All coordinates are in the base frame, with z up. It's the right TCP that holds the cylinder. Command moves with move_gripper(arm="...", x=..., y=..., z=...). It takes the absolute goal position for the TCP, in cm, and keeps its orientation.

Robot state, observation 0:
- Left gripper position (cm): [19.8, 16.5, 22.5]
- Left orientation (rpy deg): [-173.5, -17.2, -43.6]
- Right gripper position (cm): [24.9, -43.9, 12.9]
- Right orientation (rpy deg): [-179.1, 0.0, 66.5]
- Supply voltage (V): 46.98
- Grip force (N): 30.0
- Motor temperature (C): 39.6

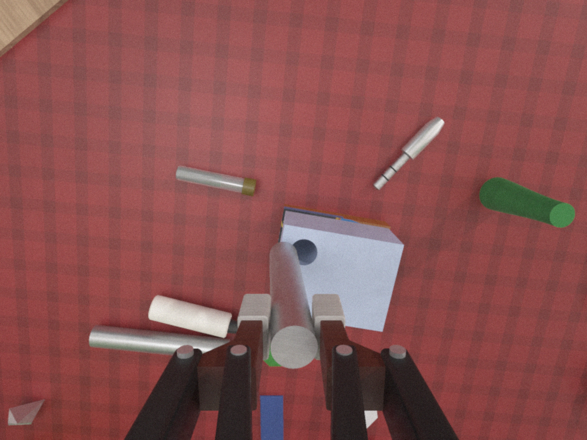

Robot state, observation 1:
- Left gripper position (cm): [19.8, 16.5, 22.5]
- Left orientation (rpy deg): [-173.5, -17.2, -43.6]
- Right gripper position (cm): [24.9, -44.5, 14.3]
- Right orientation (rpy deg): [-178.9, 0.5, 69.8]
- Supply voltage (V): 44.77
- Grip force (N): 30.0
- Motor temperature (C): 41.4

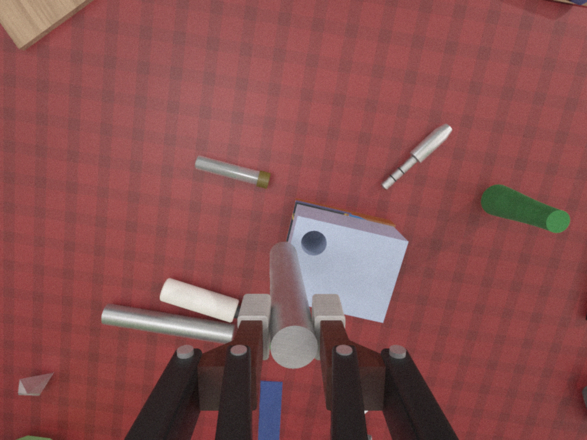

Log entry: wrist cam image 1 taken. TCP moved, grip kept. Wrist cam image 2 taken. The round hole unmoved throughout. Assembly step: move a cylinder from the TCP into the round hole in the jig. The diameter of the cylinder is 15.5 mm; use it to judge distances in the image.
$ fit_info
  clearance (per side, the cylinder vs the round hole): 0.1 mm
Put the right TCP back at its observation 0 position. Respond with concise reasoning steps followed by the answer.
Now at [24.9, -44.5, 14.3]
Move by [0.0, 0.6, -1.4]
x: 24.9 + 0.0 = 24.9
y: -44.5 + 0.6 = -43.9
z: 14.3 - 1.4 = 12.9
So: move_gripper(arm="right", x=24.9, y=-43.9, z=12.9)
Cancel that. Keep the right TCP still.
move_gripper(arm="right", x=24.9, y=-44.5, z=14.3)
